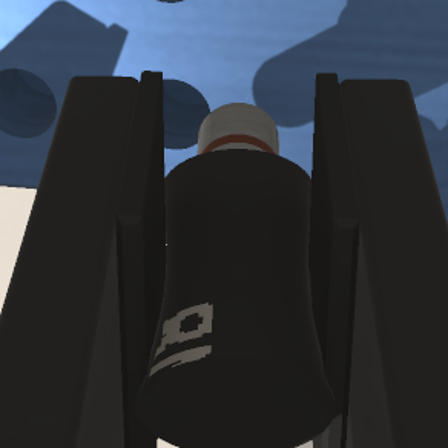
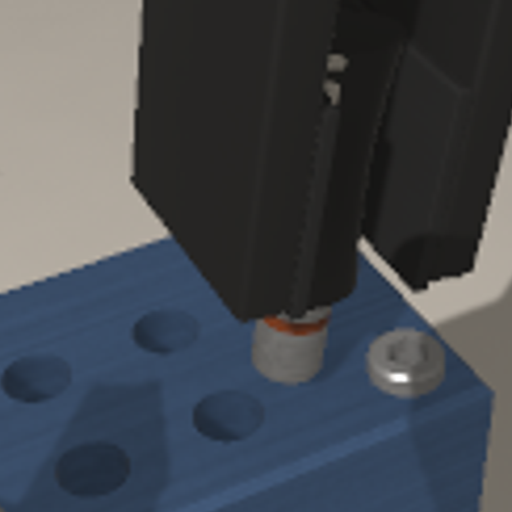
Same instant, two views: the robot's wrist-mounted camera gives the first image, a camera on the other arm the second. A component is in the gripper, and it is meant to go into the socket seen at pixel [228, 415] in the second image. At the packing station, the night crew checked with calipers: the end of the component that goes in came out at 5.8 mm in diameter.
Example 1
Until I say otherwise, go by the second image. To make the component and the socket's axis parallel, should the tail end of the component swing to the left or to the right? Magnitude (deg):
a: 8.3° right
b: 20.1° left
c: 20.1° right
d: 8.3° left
d

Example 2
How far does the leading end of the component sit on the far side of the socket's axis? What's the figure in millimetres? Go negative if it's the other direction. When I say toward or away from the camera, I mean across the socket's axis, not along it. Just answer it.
3

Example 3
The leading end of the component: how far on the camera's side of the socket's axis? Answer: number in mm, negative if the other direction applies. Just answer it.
-3

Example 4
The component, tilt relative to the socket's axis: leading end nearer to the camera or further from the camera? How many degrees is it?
4.0° nearer

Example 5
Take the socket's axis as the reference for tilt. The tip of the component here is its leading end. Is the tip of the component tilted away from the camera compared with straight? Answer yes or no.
no

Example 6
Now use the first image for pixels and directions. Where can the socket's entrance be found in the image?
x=172, y=114

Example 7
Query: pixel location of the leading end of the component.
x=238, y=136

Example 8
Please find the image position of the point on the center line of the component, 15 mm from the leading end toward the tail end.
x=237, y=250

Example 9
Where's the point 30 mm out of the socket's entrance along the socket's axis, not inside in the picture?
x=55, y=361

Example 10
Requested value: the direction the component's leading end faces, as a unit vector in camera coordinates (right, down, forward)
[0.03, -0.45, 0.90]

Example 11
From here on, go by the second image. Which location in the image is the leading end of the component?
x=286, y=361

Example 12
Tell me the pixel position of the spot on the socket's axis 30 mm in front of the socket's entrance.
x=208, y=103

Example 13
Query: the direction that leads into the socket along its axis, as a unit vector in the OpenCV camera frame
[-0.01, 0.71, 0.70]

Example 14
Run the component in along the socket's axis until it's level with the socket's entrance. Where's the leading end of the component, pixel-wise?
x=286, y=390

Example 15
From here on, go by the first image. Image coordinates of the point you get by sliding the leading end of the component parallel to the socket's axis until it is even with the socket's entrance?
x=245, y=116
